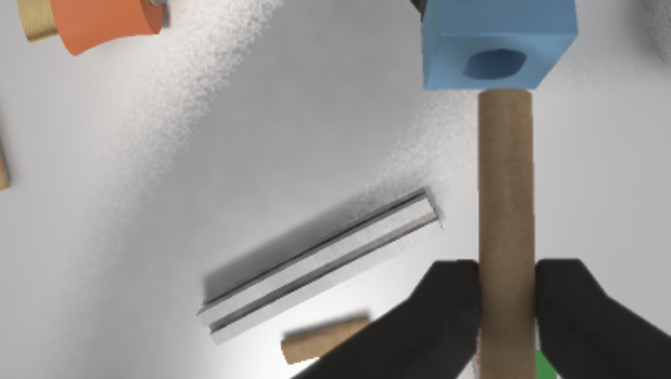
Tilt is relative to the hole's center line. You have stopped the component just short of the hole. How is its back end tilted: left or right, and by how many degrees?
Left, 3°

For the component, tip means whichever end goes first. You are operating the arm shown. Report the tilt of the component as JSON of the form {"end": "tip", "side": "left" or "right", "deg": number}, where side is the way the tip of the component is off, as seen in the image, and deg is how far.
{"end": "tip", "side": "right", "deg": 3}

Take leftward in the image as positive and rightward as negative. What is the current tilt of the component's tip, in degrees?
-3°

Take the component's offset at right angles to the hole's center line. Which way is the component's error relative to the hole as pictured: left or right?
Right

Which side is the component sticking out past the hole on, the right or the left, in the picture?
right

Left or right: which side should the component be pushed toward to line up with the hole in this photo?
left

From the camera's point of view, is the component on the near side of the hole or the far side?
The near side.

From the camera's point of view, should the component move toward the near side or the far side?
Toward the far side.
